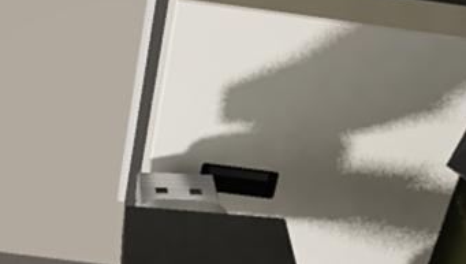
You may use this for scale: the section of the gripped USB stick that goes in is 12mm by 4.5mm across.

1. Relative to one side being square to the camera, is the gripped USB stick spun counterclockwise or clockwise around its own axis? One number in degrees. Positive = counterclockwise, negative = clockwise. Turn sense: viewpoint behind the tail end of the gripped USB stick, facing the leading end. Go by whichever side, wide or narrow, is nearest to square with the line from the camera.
-14

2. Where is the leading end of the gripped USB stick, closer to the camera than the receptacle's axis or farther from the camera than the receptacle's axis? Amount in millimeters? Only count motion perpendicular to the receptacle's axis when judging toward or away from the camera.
closer, 2 mm

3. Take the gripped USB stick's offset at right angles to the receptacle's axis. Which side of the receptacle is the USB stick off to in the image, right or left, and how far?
Left, 10 mm

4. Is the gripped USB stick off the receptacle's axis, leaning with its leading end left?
yes

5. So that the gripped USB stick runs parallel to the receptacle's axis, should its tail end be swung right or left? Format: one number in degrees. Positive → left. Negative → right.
4

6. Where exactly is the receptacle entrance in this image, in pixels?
[238, 181]

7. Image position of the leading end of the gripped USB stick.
[174, 185]

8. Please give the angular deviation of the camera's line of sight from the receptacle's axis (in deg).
30°

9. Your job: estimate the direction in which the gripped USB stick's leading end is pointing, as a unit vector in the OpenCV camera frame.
[-0.05, -0.55, 0.84]

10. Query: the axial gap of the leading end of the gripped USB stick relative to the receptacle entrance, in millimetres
3 mm

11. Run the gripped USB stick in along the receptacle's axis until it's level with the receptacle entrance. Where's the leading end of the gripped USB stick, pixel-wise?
[173, 175]

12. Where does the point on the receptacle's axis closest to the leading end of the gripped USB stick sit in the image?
[239, 190]
